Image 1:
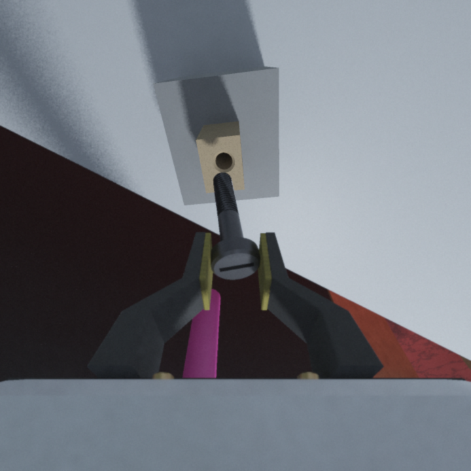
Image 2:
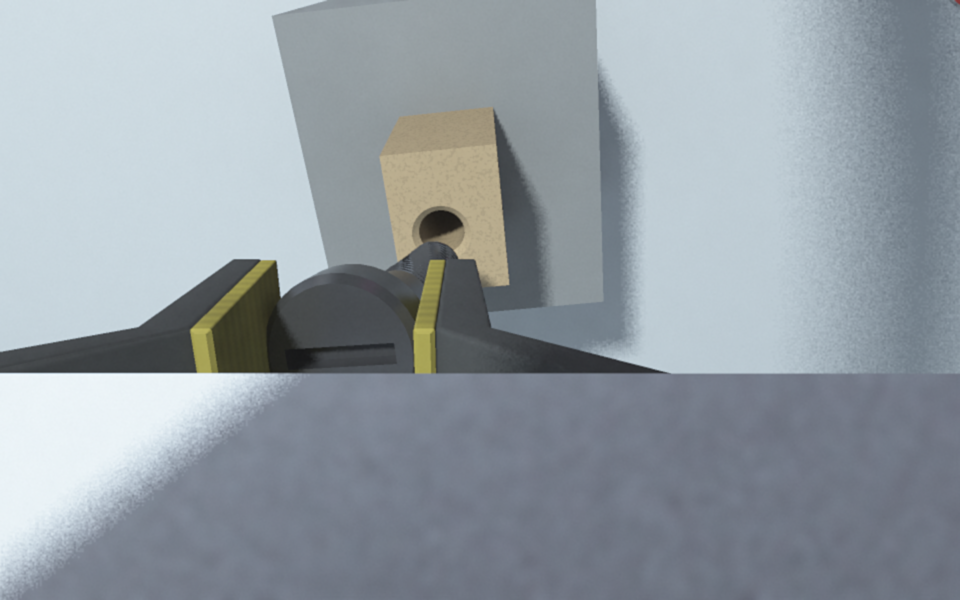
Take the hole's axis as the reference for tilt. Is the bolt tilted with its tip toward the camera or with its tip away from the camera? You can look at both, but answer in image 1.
It's tilted 12° with its tip toward the camera.

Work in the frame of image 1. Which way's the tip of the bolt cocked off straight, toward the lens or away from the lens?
Toward

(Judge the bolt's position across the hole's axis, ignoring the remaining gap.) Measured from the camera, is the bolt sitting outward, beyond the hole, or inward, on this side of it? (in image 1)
Outward

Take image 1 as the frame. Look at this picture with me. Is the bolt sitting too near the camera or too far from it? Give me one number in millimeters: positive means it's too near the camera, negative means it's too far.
-2.4 mm

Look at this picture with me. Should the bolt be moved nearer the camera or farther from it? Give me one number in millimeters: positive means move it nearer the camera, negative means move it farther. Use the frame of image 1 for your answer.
+2.4 mm

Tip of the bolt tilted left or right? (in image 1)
Left

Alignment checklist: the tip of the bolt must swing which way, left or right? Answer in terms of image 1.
right

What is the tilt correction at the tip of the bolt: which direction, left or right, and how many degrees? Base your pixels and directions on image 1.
Right, 9°
